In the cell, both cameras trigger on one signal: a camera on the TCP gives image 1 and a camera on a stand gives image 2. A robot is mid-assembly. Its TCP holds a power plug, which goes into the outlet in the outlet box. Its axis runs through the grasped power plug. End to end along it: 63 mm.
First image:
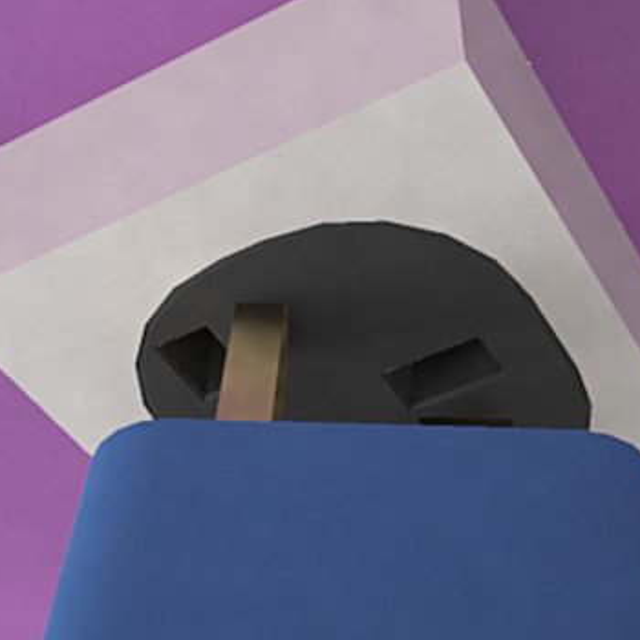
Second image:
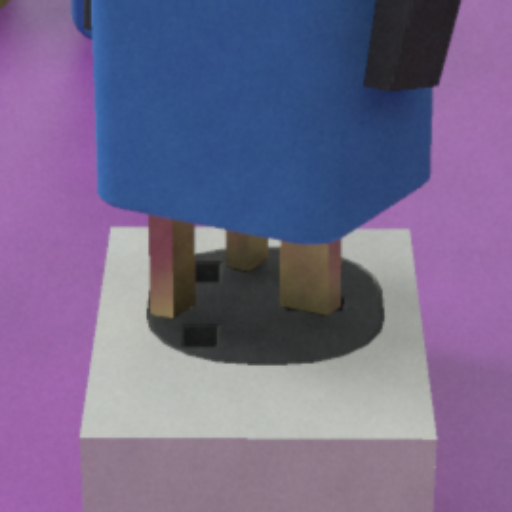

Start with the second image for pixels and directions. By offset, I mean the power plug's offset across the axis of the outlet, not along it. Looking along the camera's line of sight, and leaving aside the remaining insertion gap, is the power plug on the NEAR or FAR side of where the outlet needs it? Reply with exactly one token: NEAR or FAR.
NEAR
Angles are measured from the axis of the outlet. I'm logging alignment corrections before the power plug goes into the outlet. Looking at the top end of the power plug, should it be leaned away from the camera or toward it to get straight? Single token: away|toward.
toward
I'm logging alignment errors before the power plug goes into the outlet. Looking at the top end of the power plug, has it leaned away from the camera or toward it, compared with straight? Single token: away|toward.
away
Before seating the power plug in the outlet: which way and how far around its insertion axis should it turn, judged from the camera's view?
counterclockwise 29.3°
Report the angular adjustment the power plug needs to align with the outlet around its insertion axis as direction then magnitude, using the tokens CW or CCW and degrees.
CCW 29.3
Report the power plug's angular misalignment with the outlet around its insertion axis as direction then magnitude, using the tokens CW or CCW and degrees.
CW 29.3
